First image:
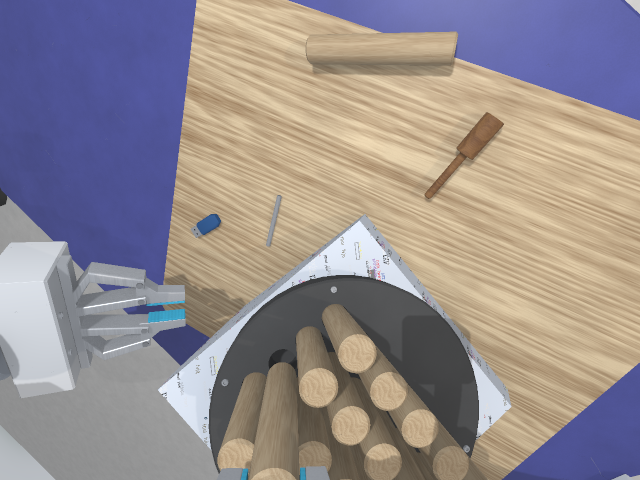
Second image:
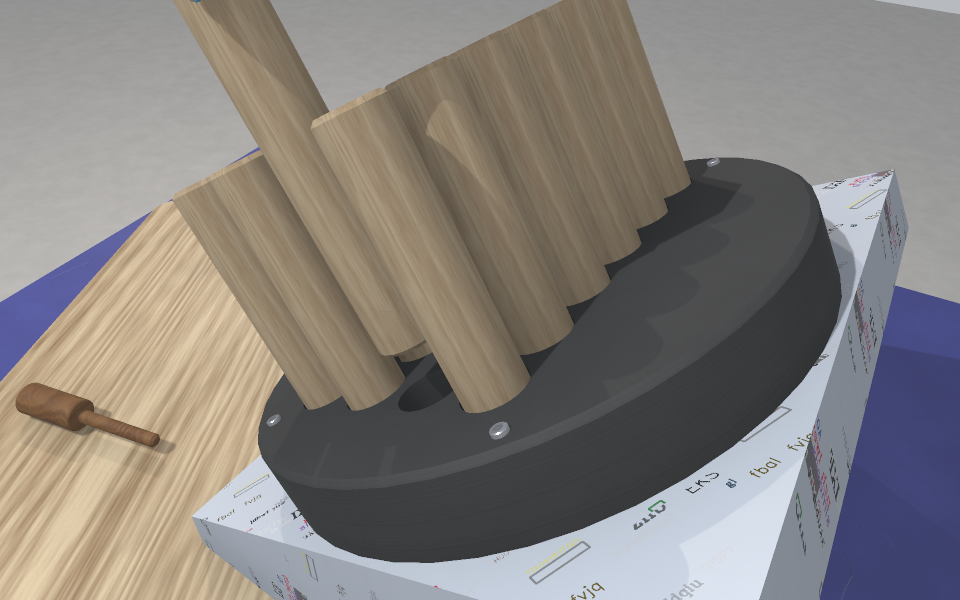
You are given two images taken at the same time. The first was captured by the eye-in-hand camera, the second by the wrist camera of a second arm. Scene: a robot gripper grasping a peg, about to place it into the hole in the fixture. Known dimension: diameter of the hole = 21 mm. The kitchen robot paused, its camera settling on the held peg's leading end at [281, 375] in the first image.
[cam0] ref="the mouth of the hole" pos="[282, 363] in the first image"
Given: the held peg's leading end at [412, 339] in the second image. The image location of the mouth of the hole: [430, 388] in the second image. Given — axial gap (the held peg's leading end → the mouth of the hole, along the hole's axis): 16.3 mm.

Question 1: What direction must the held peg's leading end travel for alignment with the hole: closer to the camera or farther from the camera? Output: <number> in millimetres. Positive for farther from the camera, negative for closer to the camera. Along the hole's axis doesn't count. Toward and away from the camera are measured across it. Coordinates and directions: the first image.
-2.6
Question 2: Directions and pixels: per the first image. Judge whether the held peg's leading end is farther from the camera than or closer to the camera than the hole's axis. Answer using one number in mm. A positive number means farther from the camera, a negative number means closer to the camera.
2.6
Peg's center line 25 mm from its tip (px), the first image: [280, 392]
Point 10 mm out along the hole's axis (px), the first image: [282, 368]
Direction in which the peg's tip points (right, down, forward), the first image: [-0.09, 0.02, 1.00]
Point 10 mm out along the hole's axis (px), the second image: [414, 361]
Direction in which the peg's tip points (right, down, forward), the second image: [0.43, 0.84, 0.33]
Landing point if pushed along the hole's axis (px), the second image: [437, 385]
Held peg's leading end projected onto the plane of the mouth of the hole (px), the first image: [282, 366]
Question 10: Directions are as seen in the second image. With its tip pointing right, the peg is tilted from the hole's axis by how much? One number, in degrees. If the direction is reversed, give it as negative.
0
